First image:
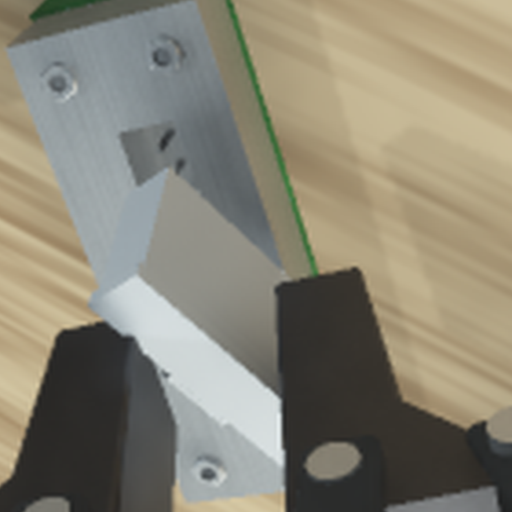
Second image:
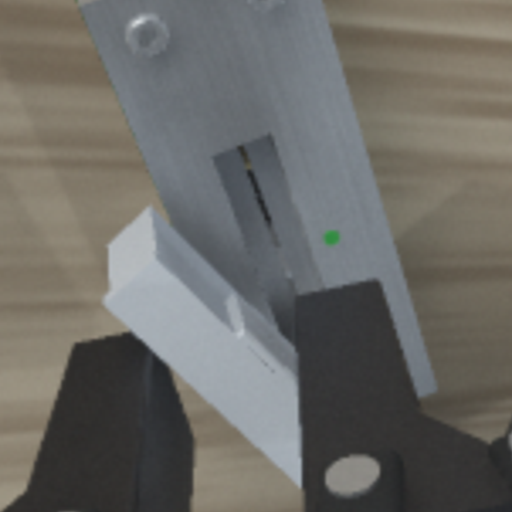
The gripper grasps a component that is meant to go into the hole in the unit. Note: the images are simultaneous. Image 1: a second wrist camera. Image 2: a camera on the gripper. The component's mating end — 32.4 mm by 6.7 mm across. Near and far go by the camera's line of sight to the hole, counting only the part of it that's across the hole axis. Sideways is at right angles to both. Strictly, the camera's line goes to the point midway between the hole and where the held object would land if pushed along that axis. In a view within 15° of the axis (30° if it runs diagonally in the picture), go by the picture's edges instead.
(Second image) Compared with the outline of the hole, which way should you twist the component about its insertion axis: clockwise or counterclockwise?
Twist it clockwise.
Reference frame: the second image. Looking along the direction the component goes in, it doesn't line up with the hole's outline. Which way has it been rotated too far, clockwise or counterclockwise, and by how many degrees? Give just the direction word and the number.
counterclockwise 22
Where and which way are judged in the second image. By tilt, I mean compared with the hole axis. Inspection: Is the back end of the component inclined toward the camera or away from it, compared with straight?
The back end is inclined 13° toward the camera.
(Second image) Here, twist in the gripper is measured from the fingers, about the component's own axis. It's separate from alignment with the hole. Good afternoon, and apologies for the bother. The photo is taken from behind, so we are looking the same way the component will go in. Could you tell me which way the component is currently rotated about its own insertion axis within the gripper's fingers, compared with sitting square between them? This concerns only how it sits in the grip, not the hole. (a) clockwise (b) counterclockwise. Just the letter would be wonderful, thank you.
b
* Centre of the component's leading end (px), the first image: x=244, y=266
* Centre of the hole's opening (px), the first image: x=188, y=246
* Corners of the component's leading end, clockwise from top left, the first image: x=127, y=193, x=169, y=164, x=353, y=335, x=311, y=358
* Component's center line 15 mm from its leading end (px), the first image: x=228, y=358
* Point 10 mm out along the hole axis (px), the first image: x=168, y=286
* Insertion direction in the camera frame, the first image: [0.20, -0.53, 0.82]
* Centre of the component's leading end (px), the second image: x=224, y=318
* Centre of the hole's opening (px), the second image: x=282, y=255
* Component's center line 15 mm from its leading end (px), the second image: x=238, y=371
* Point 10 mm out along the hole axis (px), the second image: x=300, y=301
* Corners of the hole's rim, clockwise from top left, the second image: x=211, y=156, x=271, y=133, x=344, y=343, x=291, y=363
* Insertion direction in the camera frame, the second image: [-0.20, -0.59, 0.78]
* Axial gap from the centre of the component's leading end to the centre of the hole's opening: 8 mm
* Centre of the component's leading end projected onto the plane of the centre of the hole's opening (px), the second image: x=212, y=280
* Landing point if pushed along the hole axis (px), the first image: x=257, y=235
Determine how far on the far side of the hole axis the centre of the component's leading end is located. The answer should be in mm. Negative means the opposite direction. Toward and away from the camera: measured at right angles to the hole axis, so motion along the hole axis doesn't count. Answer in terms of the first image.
-6
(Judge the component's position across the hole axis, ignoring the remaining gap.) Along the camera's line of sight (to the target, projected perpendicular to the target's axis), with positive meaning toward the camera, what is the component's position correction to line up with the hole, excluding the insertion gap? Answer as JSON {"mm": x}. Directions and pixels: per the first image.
{"mm": -6}
